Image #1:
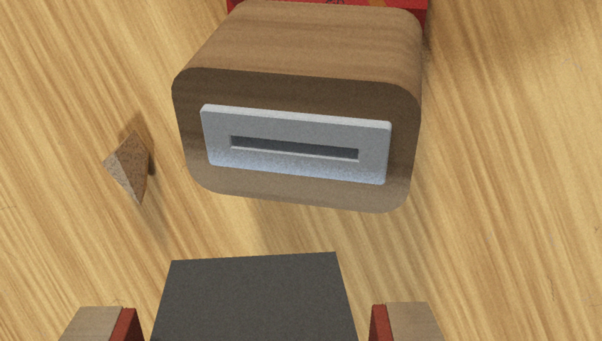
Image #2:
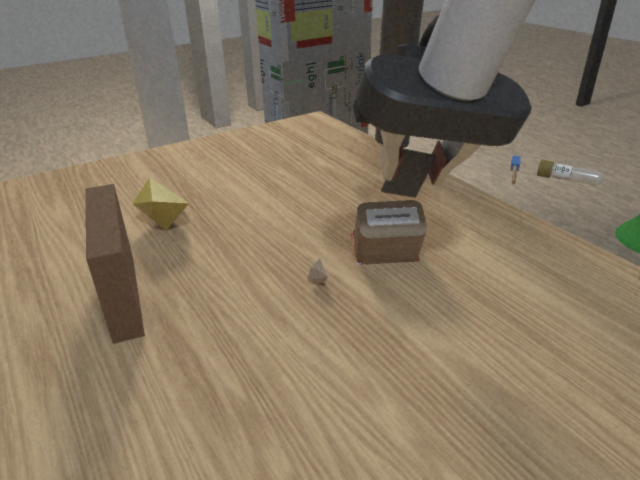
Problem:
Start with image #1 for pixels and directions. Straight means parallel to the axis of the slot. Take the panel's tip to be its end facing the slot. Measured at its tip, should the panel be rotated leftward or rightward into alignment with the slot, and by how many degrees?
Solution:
Rightward, 11°

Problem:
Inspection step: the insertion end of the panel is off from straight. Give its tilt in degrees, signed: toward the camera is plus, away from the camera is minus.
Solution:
-19°

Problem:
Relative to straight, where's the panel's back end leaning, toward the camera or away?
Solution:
It's leaning toward the camera.

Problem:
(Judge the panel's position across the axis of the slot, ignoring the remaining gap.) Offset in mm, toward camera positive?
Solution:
-2.2 mm

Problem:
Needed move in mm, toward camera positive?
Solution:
2.2 mm

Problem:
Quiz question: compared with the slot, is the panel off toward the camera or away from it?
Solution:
Away from it
